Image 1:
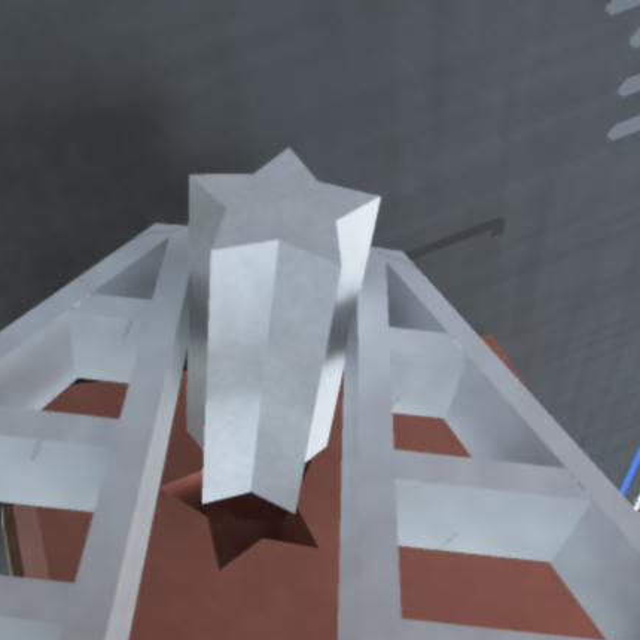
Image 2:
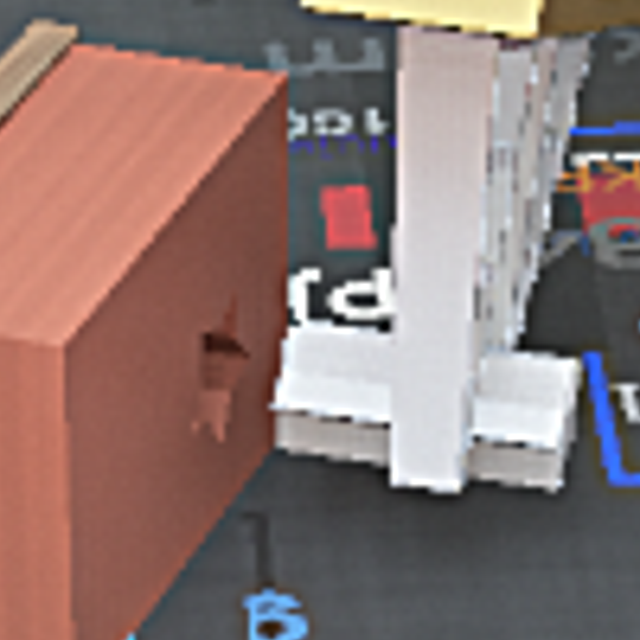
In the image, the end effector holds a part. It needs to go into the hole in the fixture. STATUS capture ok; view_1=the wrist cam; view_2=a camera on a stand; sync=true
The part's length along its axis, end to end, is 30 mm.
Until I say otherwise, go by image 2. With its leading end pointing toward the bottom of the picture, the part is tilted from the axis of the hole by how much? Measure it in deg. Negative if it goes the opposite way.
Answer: 1
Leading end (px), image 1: [254, 456]

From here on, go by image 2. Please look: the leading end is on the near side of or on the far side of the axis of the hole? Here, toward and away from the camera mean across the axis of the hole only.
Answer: Far side

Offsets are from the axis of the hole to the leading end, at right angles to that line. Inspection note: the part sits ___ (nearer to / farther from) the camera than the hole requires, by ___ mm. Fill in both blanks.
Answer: Farther from, 1 mm
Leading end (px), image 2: [287, 379]
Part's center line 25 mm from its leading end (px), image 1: [276, 256]
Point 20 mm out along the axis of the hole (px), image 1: [295, 370]
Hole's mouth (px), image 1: [246, 495]
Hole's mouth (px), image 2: [219, 371]
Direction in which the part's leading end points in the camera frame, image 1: [-0.09, 0.69, 0.72]

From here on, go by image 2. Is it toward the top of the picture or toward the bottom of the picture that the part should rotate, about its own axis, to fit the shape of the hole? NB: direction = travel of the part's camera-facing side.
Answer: Down
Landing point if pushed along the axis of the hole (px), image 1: [239, 497]
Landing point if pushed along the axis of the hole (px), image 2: [222, 368]
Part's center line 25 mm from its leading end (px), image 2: [522, 413]

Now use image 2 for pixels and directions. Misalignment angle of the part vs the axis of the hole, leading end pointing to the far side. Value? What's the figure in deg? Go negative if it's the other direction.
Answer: -9

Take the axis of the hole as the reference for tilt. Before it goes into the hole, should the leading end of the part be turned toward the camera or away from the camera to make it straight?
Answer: away

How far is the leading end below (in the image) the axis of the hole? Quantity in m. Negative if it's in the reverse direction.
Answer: 0.000
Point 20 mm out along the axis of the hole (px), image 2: [399, 401]
